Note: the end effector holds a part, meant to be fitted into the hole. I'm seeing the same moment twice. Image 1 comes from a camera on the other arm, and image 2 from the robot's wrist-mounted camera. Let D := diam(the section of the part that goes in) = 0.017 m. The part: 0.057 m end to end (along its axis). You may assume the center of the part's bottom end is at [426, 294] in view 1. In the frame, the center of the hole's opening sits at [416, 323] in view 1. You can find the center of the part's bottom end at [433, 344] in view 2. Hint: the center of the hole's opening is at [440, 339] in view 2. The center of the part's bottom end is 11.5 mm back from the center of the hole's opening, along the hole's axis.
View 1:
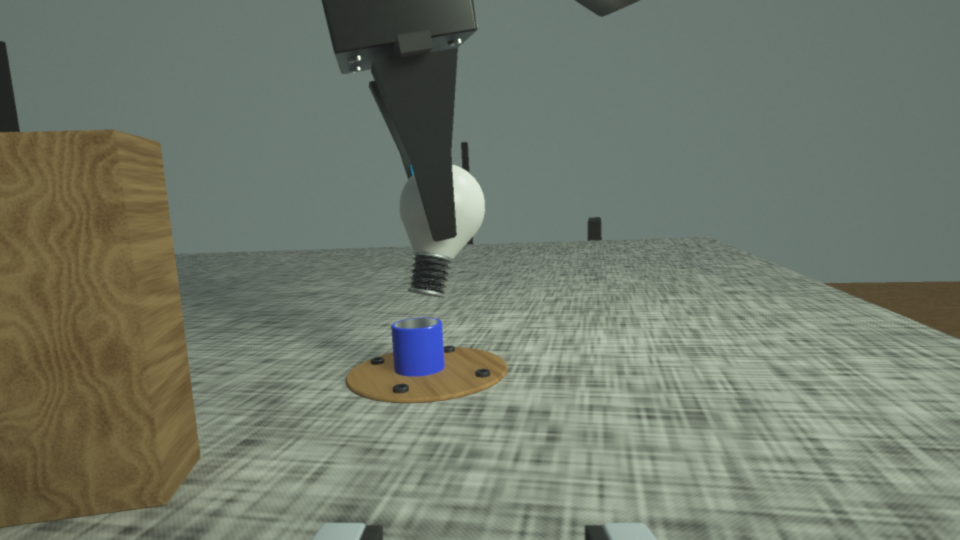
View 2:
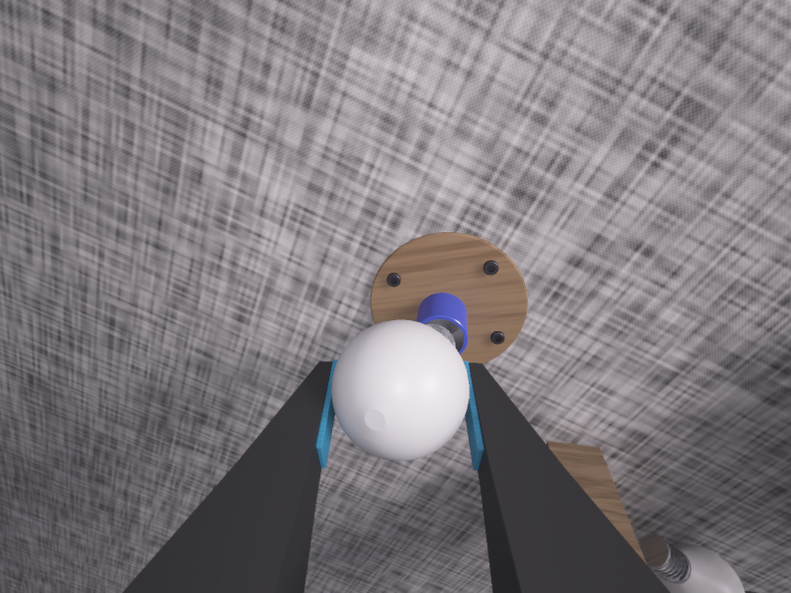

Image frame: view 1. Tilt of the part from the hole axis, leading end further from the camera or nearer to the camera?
Nearer

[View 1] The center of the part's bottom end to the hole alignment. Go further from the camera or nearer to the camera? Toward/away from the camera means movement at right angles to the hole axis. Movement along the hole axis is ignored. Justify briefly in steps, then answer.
View 1: leading end at [426, 294], hole at [416, 323]
View 2: leading end at [433, 344], hole at [440, 339]
Let g be the gap along the axis, d the offset away from view 1's camera, and s the offset to the right in view 1
s ≈ 4.8 mm
In view 1 it looks 11.8 mm out along the axis: 0.97 g + 0.22 d = 11.8
In view 2 it looks -2.4 mm across the axis (right is positive): -1.0 d + 0.09 s = -2.4
Solving: g = 11.5 mm, d = 2.8 mm
Answer: Nearer

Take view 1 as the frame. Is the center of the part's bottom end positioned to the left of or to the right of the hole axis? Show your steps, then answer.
Leading end at [426, 294], hole at [416, 323]
Gap along the axis ≈ 11.5 mm
Pushed straight in, it lands at [427, 320]
Its miss has a component of 11.4 px to the right
Scale that way ≈ 2.36 px/mm
Offset = 11.4 / 2.36 = 4.8 mm
Answer: Right

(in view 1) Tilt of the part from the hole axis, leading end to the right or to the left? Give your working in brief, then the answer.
Leading end at [426, 294]
20 mm back along its center line: [434, 248]
If it were straight, that would be at [423, 247]
The difference has a component of 11.6 px to the right
At about 2.36 px/mm, that's 11.6 / 2.36 = 4.9 mm
Its tail end leans asin(4.9 / 20) = 14° that way, so its leading end points to the left
Answer: Left
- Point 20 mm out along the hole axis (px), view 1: [413, 276]
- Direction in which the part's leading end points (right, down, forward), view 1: [-0.17, 0.98, -0.12]
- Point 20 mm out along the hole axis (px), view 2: [438, 370]
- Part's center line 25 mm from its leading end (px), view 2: [414, 369]
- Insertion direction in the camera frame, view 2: [0.14, -0.46, 0.88]
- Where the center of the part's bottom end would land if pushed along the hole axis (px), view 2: [435, 328]
